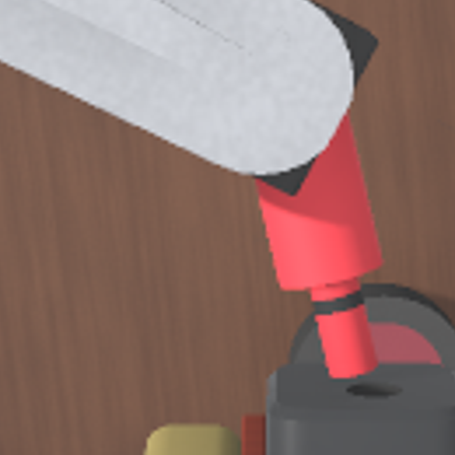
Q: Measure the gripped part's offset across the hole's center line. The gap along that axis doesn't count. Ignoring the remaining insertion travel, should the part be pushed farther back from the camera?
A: No.
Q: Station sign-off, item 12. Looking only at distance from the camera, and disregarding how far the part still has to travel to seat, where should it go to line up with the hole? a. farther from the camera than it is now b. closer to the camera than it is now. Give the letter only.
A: b
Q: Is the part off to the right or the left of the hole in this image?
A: The left
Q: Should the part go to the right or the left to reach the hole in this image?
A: The right
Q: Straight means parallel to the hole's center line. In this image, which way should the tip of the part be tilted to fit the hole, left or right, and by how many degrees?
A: Left, 13 degrees
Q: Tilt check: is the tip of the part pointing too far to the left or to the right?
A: right
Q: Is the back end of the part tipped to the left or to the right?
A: left
